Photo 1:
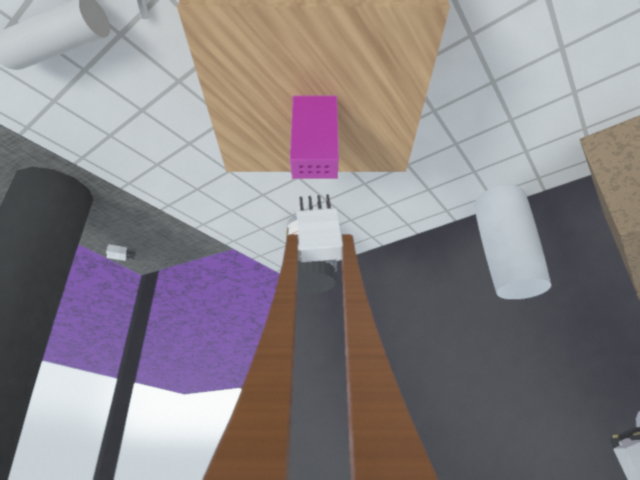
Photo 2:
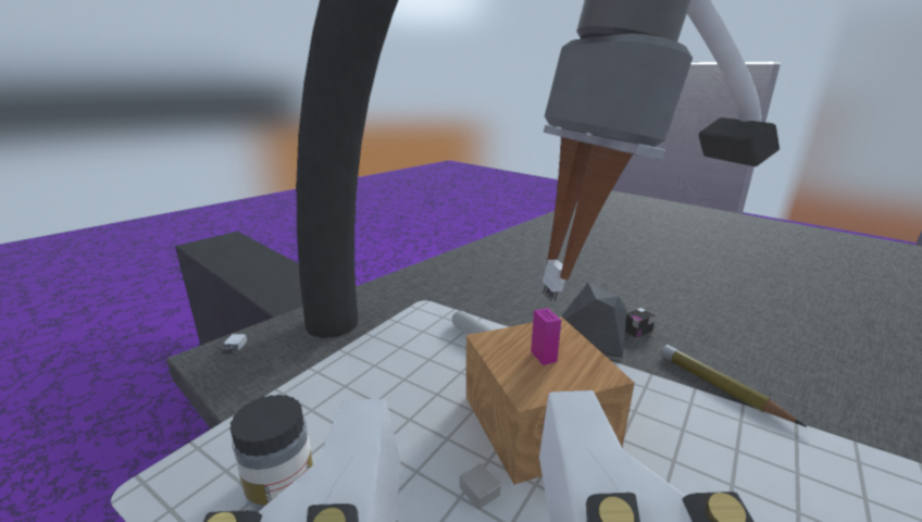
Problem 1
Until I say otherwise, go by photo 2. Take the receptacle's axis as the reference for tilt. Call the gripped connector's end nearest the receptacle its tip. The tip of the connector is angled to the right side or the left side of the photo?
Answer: It is angled to the left side.
